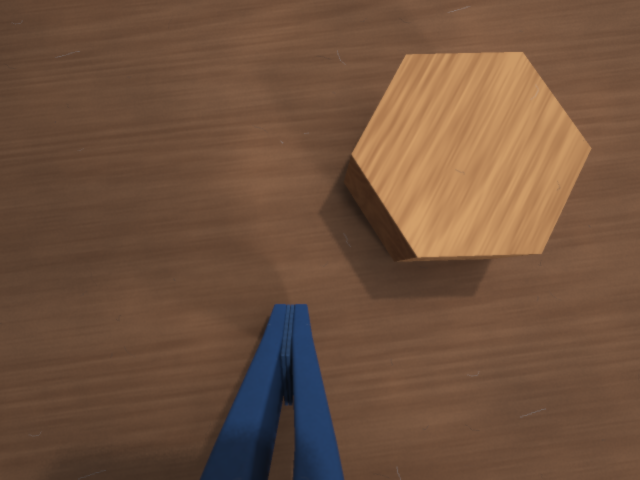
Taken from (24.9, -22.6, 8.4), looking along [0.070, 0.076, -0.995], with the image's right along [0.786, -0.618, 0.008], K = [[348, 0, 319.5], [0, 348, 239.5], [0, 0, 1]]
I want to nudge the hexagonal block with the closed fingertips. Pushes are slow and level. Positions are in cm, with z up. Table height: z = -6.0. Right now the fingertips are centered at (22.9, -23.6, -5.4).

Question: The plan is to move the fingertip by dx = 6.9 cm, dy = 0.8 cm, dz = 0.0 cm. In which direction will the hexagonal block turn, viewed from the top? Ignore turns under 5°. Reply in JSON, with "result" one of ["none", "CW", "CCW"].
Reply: {"result": "none"}

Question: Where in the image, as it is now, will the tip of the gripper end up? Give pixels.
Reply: (415, 202)
